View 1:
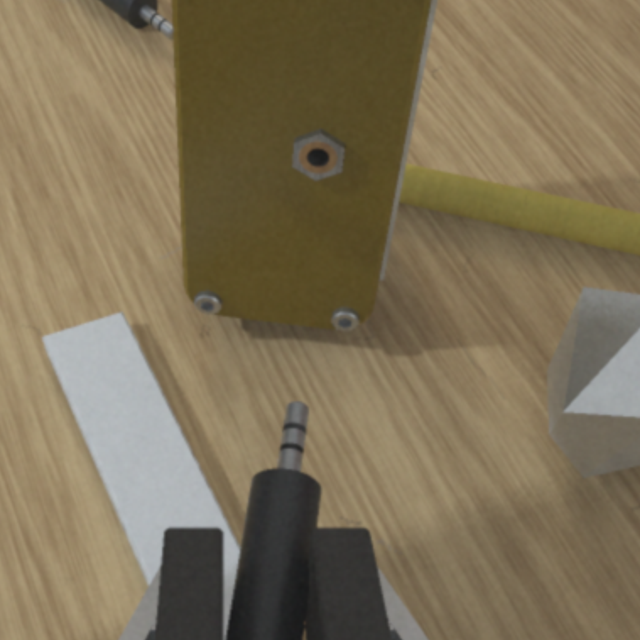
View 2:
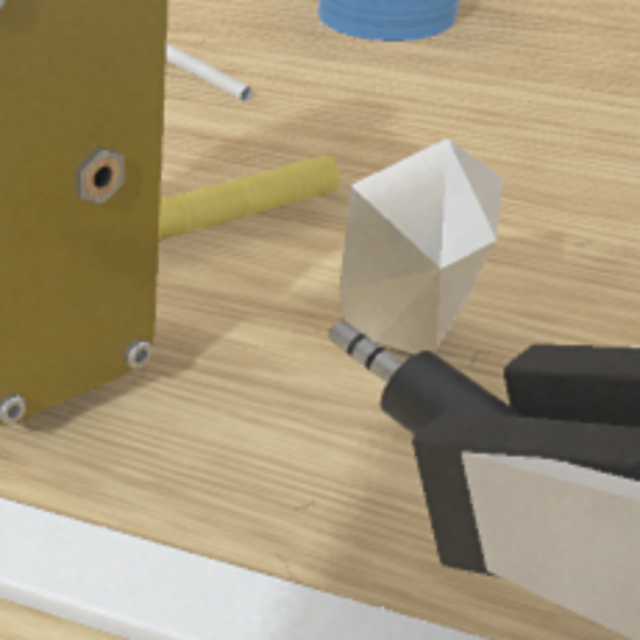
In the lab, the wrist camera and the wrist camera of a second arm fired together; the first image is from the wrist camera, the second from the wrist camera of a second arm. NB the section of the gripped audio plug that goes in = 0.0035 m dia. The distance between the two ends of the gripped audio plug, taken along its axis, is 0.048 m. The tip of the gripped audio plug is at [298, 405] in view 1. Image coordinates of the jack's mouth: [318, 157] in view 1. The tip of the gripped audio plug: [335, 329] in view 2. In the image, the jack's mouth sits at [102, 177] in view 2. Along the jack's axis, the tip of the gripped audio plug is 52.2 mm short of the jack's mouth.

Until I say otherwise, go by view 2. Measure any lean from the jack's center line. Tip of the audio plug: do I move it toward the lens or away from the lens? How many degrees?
Away from the lens, 2.3°
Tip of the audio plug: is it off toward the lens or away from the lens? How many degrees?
Toward the lens, 2.3°
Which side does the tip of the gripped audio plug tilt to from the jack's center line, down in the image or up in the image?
up
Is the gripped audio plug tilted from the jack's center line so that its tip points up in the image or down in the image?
up
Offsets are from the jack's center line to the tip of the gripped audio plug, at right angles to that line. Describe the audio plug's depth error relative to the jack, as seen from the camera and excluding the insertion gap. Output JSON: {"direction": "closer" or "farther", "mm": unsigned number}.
{"direction": "farther", "mm": 4}
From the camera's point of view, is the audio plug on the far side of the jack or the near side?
The far side
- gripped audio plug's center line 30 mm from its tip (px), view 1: [271, 588]
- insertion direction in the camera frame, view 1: [0.15, -0.84, 0.52]
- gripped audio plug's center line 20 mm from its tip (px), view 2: [442, 407]
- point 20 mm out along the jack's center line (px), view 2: [177, 226]
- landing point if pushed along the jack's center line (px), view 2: [116, 186]
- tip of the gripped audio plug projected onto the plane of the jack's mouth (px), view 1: [332, 171]
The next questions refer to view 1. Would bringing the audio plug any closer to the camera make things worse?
No
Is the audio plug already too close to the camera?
No
